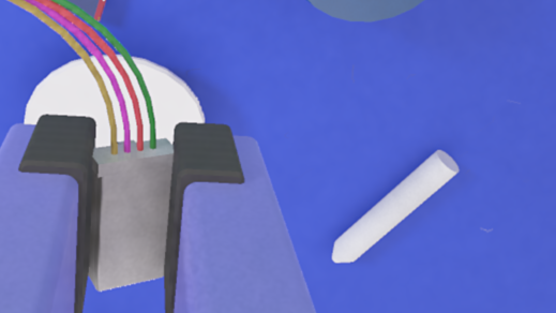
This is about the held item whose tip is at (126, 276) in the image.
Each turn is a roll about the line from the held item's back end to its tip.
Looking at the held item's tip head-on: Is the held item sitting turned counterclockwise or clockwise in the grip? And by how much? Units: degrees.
clockwise, 24°
